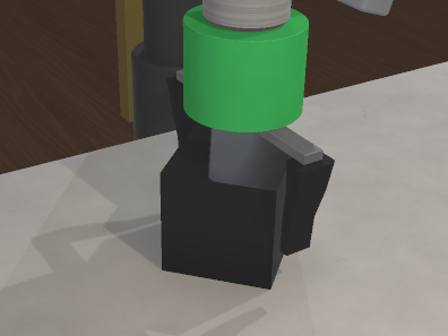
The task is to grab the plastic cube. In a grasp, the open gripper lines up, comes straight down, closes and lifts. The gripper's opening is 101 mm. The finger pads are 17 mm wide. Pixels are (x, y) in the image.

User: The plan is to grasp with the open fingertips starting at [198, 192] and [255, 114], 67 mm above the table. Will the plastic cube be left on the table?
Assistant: Yes
